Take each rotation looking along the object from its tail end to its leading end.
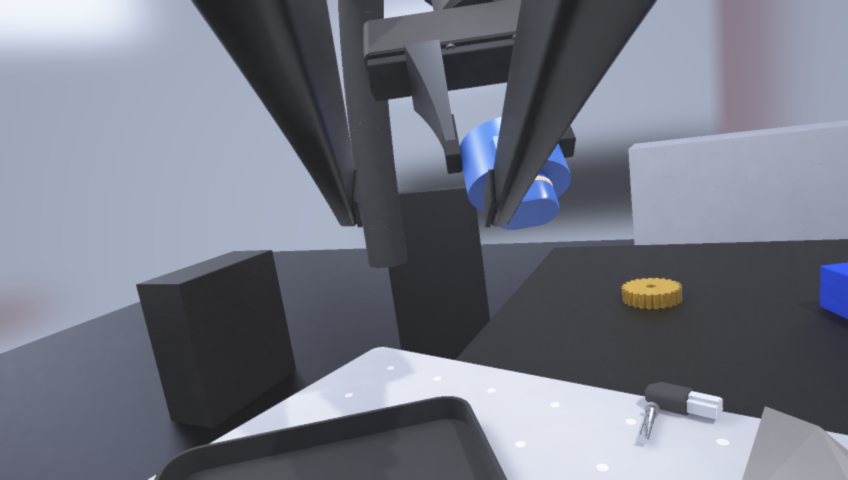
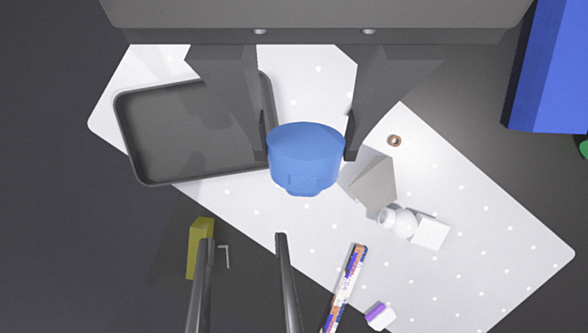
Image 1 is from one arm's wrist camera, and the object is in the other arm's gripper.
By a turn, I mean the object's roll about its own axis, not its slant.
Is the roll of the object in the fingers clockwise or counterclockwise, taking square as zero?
clockwise
